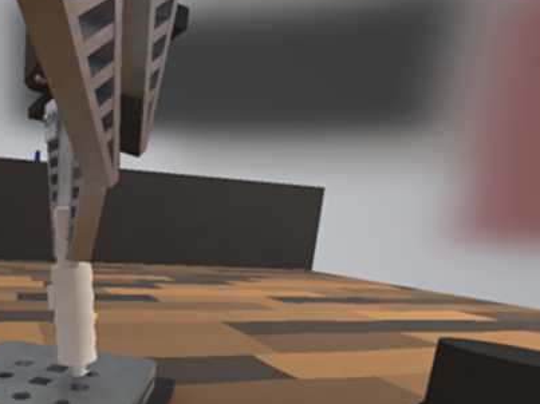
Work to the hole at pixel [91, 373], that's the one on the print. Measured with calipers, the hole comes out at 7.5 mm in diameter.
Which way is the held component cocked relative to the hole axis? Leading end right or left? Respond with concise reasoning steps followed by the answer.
Leading end at [78, 373]
50 mm back along its center line: [71, 267]
If it were straight, that would be at [82, 266]
The difference has a component of 10.8 px left
At about 2.31 px/mm, that's 10.8 / 2.31 = 4.7 mm
Its top leans asin(4.7 / 50) = 5° that way, so its leading end points right
=> Right
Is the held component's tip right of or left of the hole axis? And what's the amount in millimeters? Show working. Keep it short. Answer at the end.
Leading end at [78, 373], hole at [91, 373]
Gap along the axis ≈ 0.5 mm
Pushed straight in, it lands at [78, 374]
Its miss has a component of 13.5 px left
Scale that way ≈ 2.14 px/mm
Offset = 13.5 / 2.14 = 6.3 mm
=> Left, 6.3 mm
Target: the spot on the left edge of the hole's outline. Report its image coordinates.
[83, 373]
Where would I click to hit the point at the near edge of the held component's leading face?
[78, 376]
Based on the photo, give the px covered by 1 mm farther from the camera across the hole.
0.7
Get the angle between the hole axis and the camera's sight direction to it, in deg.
70 deg
